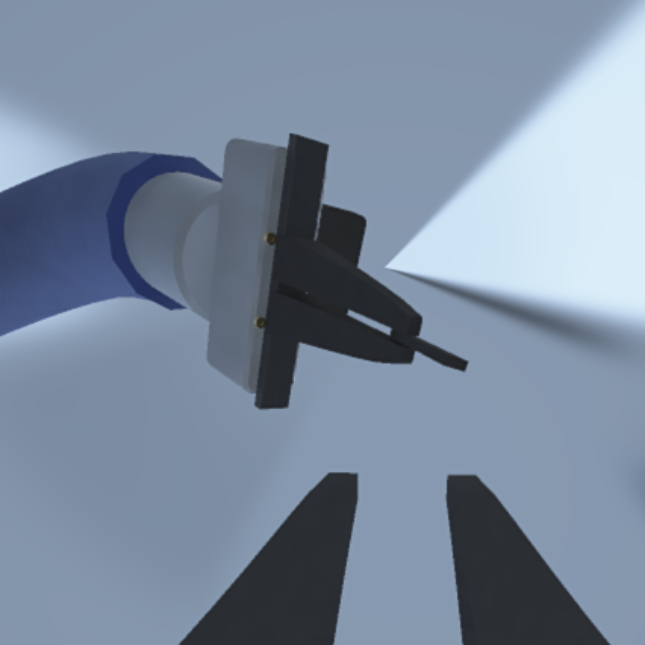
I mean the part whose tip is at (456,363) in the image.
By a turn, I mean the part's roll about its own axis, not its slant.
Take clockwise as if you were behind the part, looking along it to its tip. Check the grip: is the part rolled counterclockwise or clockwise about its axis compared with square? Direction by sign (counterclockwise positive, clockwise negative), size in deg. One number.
+7

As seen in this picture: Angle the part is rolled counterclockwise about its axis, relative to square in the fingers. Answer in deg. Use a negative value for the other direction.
-7
